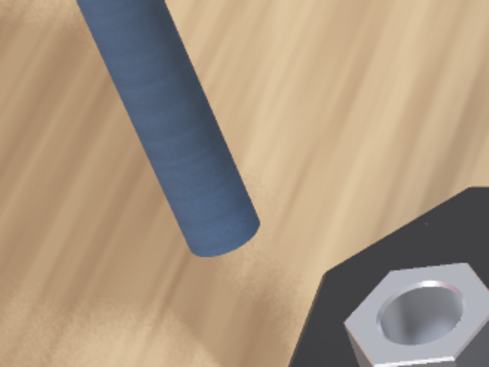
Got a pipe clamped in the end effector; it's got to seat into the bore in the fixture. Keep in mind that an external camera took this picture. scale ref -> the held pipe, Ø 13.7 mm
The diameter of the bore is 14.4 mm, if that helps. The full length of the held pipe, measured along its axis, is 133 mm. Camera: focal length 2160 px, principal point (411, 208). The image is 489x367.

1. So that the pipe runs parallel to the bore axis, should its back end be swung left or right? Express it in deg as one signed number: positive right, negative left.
2
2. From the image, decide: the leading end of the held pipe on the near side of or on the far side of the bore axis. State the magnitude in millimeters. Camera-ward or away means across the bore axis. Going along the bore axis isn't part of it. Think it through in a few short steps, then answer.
Tip at (224, 234), bore at (420, 312)
Gap along the axis ≈ 3.0 mm
Pushed straight in, it lands at (229, 246)
Its miss has a component of 127.6 px to the far side
Scale that way ≈ 3.61 px/mm
Offset = 127.6 / 3.61 = 35.3 mm
=> 35.3 mm to the far side
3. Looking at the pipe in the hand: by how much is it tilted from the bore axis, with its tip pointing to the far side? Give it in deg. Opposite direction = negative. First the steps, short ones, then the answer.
If it were straight, the pipe would be seen about 53° from end-on
It's seen about 61° from end-on
Its back end leans 61 - 53 = 8° to the far side, so its tip points to the near side
=> -8
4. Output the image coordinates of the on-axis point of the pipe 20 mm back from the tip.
(183, 142)
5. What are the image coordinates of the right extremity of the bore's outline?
(460, 298)
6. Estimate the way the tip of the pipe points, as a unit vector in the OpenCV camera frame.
[0.31, 0.81, 0.50]
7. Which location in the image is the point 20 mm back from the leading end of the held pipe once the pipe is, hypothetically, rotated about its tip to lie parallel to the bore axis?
(190, 149)
